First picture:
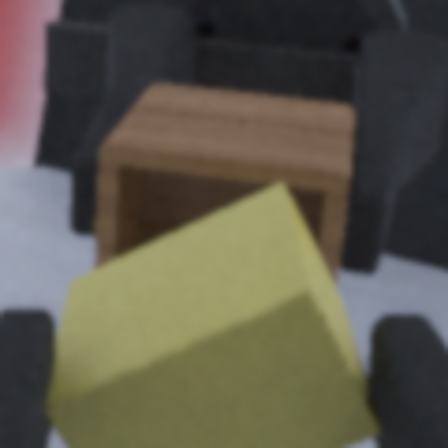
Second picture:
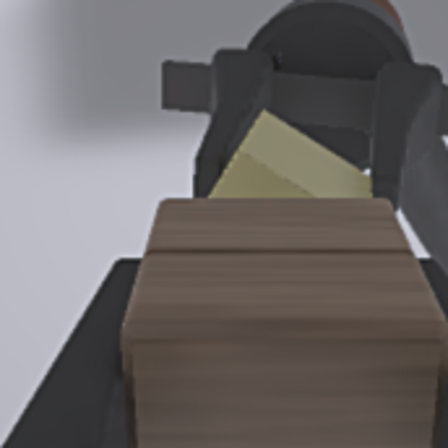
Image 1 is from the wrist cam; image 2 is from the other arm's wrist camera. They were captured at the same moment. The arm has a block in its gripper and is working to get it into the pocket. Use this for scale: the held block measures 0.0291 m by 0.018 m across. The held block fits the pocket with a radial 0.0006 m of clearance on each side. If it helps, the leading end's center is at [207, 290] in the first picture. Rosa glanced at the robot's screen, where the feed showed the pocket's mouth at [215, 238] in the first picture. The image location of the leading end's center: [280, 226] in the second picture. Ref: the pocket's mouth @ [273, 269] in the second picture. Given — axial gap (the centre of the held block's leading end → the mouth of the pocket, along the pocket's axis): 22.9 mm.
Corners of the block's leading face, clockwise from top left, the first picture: [70, 279], [282, 181], [342, 301], [137, 391]
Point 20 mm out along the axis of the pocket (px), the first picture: [192, 299]
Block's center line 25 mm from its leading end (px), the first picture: [212, 400]
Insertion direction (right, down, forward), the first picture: [0.17, -0.31, 0.93]
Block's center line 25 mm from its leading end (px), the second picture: [295, 180]
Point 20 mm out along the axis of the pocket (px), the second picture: [270, 218]
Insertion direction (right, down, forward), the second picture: [0.00, 0.33, -0.94]
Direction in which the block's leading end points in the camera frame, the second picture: [-0.18, 0.32, -0.93]
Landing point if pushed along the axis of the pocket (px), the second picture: [286, 286]
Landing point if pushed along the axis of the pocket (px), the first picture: [231, 221]
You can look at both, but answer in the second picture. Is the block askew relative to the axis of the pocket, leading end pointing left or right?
Left
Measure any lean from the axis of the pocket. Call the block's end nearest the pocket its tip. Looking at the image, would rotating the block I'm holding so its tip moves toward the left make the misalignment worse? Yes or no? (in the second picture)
Yes
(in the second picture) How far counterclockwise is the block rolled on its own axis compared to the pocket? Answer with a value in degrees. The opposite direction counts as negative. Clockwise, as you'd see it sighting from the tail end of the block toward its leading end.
+31
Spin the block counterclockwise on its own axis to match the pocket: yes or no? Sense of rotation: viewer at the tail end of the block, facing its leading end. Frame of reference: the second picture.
No
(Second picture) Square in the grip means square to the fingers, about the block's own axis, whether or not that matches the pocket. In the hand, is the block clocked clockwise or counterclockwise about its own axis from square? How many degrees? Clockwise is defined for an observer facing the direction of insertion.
Counterclockwise, 28 deg
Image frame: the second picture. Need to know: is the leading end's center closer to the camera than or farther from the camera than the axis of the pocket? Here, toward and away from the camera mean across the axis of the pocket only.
Farther
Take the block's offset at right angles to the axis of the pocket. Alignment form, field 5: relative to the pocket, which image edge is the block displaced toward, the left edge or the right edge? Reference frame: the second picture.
Right edge
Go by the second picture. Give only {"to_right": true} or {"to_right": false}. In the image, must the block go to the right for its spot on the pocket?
{"to_right": false}
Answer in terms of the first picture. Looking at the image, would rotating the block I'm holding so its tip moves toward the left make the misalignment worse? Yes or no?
Yes
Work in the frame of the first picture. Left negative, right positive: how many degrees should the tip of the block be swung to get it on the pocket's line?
10°
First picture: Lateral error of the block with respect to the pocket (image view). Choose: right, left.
Right
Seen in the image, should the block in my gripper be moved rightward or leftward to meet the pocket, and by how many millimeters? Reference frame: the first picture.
Leftward, 1 mm
